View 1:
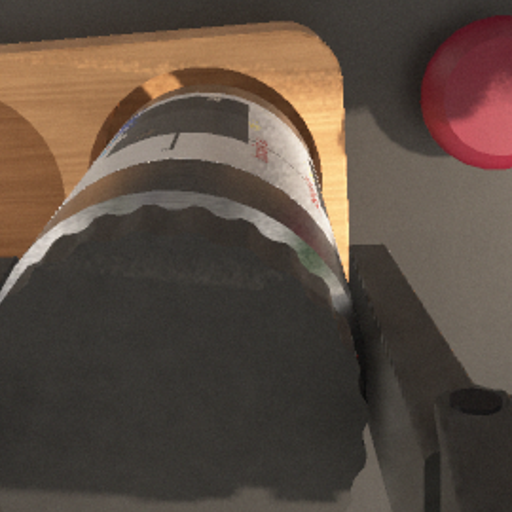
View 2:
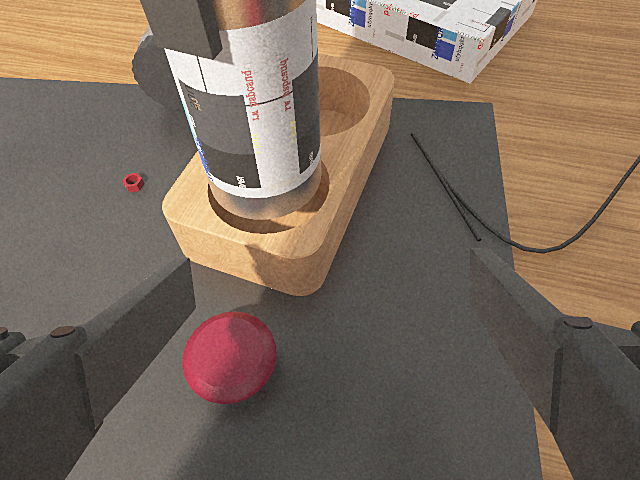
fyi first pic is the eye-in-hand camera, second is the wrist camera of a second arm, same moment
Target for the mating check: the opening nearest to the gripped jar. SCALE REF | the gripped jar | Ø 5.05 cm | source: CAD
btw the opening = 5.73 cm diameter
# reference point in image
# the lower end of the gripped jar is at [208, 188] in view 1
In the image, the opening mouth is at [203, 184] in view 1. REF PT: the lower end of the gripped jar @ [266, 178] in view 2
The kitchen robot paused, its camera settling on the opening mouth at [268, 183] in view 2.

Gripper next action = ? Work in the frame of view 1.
It's lined up and straight, so slide it straight in.
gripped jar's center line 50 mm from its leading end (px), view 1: [196, 249]
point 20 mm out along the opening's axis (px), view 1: [200, 204]
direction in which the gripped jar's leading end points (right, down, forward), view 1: [0.10, -0.25, 0.96]
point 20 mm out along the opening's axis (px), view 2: [263, 153]
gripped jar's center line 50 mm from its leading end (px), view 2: [250, 87]
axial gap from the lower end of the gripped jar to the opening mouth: 5.4 mm
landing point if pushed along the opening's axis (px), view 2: [267, 185]
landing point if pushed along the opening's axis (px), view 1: [209, 183]
